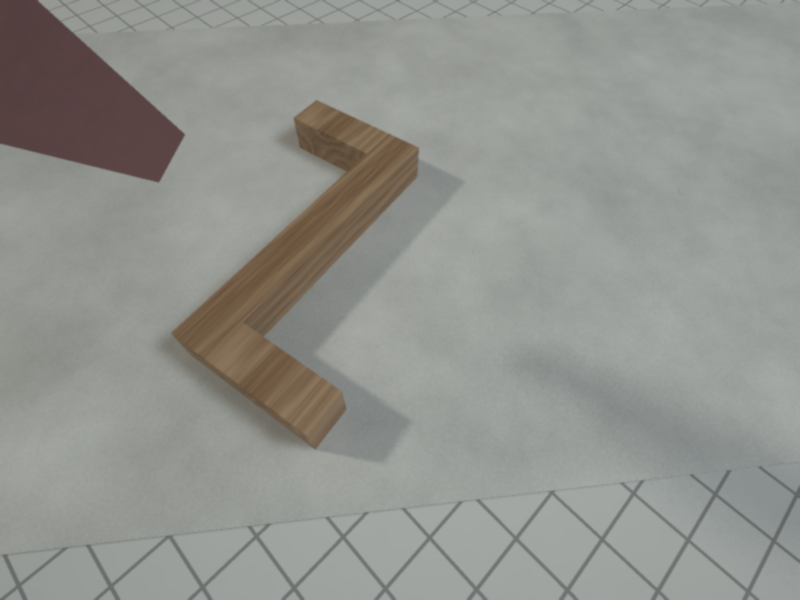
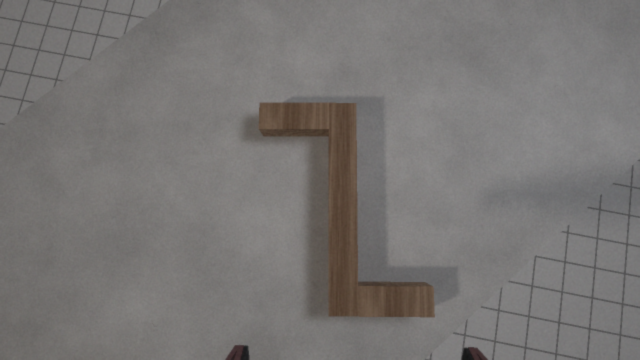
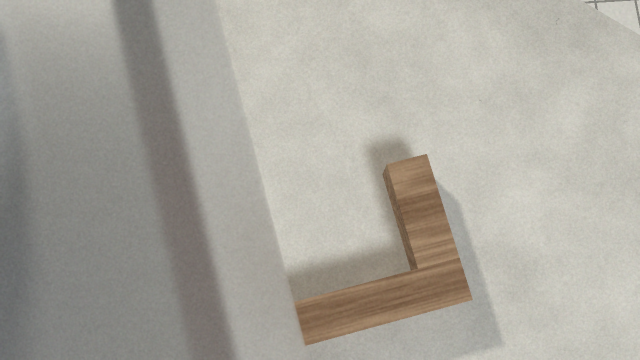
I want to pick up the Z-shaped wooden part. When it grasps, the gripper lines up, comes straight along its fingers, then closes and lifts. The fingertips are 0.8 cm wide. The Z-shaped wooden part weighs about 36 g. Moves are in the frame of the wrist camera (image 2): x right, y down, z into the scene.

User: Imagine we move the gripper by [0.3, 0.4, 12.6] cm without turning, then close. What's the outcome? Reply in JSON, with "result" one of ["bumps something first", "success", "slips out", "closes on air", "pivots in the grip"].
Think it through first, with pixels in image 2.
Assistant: Open fingertips: [291, 266] and [389, 267]
Their height above the table: -2.0 cm
Way in: a finger hits the Z-shaped wooden part at [404, 316].
Answer: {"result": "bumps something first"}

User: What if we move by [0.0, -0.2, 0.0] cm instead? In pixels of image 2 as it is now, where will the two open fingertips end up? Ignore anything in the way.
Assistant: [249, 348] and [461, 350]

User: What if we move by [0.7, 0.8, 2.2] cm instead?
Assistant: [278, 346] and [454, 348]

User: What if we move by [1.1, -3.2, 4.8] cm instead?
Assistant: [295, 230] and [443, 231]

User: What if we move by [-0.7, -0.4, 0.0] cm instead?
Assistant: [225, 341] and [437, 344]
